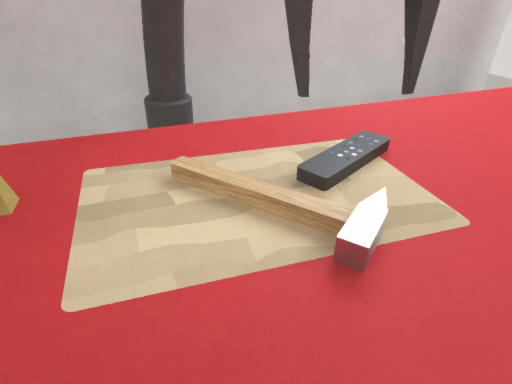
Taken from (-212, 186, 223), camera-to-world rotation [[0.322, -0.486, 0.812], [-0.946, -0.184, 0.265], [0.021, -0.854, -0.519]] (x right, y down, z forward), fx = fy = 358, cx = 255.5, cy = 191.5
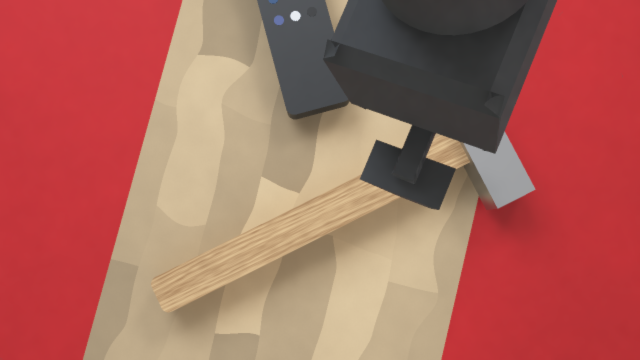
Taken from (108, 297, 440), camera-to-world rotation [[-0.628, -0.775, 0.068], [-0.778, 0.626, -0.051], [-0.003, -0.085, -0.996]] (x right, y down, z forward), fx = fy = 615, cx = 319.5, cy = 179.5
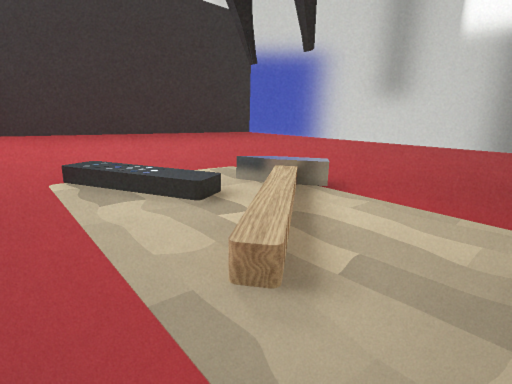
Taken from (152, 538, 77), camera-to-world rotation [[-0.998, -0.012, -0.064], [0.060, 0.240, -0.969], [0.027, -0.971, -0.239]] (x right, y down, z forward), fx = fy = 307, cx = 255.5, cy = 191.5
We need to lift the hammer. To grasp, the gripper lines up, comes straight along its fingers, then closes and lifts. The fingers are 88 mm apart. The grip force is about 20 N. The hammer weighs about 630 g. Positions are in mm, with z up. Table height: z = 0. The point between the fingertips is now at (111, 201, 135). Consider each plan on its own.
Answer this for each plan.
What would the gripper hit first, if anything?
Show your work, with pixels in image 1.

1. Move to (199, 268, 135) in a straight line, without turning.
Path of the gripper's tip: (356, 95) to (303, 68)
Height above the table: 135 mm to 135 mm
Nothing is in the way.
Answer: Nothing

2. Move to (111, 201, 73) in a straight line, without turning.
Path of the gripper's tip: (356, 95) to (345, 159)
Height above the table: 135 mm to 73 mm
Nothing is in the way.
Answer: Nothing
